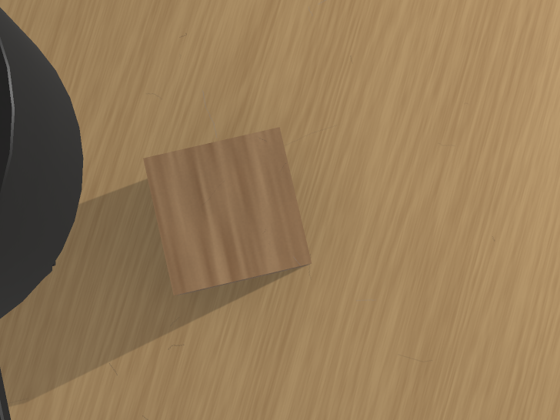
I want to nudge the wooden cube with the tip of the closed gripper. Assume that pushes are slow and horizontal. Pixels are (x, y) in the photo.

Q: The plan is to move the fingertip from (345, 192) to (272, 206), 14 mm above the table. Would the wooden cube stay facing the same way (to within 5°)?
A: Yes.
